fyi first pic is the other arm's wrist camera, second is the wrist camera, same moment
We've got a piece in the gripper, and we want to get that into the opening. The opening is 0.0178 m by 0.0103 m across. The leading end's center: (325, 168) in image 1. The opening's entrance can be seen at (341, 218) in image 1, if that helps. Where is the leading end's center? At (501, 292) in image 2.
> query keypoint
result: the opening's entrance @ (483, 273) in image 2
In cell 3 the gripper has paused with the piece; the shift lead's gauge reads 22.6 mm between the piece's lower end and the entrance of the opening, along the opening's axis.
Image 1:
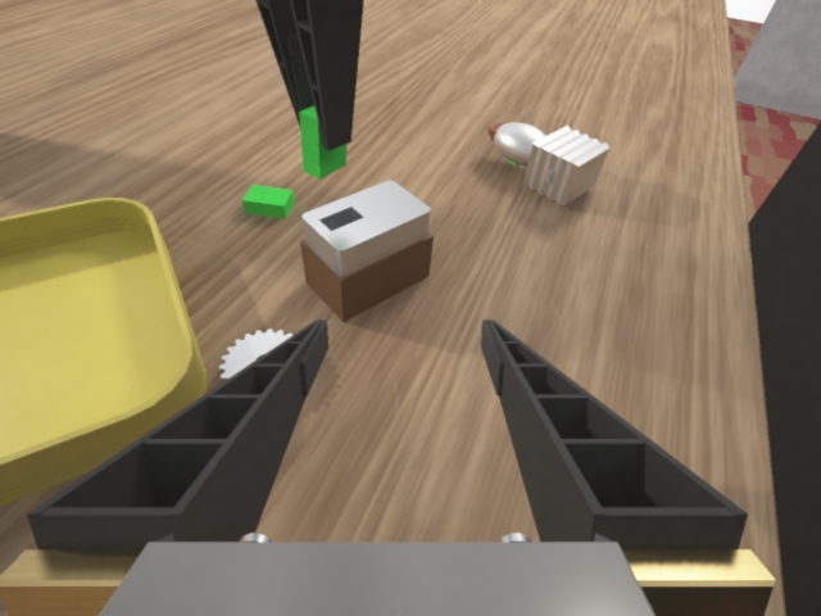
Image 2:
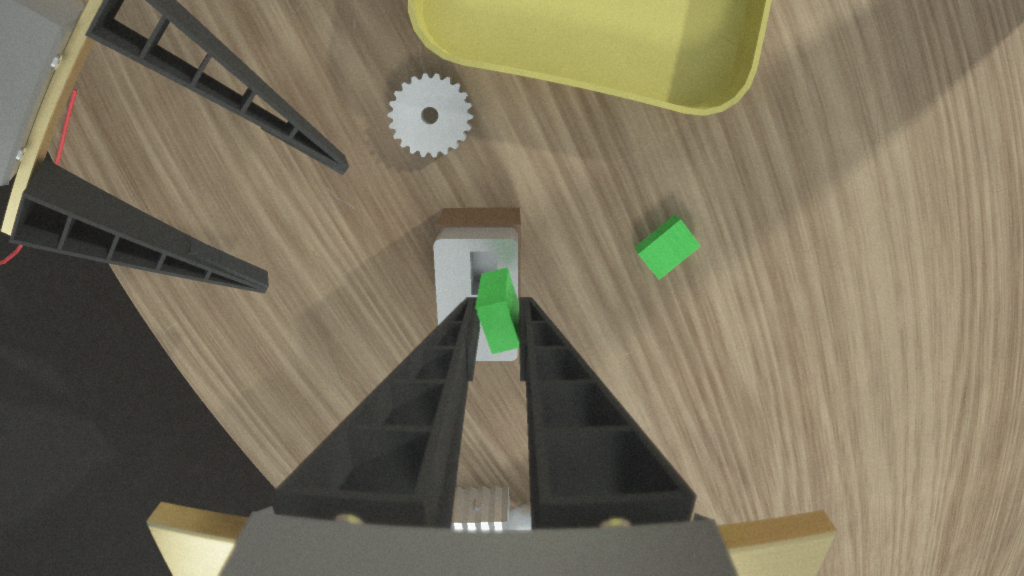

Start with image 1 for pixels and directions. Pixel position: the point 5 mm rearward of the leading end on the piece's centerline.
(325, 157)

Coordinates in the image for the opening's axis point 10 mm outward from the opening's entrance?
(340, 199)

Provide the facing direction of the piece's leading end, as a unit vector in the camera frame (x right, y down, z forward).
[-0.11, 0.68, 0.72]

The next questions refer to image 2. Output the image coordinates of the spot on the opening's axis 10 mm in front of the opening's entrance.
(482, 283)

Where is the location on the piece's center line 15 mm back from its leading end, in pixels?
(499, 312)

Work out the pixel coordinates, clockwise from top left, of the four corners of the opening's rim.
(469, 251), (497, 251), (497, 294), (471, 294)

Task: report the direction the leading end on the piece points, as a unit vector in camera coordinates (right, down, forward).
[0.02, -0.43, 0.90]

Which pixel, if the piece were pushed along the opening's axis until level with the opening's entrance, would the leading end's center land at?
(502, 268)

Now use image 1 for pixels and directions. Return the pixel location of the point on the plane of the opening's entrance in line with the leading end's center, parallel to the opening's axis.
(329, 212)

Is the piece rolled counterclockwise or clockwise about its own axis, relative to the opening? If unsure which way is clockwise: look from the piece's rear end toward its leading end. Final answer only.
counterclockwise

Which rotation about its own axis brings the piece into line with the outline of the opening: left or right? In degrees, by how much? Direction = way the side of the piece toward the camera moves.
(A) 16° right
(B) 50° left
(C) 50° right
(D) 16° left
D

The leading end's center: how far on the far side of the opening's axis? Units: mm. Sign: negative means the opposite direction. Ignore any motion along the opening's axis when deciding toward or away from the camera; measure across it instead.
5.1

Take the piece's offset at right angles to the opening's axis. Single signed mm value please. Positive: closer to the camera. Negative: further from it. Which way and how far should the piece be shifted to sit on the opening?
5.1

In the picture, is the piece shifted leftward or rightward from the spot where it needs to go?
It's shifted leftward.

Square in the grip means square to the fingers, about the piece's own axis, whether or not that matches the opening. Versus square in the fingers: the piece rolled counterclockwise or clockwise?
counterclockwise

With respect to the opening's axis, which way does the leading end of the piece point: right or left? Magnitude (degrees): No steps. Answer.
3° left

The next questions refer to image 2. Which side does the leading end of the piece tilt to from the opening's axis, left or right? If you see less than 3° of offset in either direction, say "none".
none

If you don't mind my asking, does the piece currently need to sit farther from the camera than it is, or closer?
farther

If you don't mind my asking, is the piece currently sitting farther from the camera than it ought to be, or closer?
closer
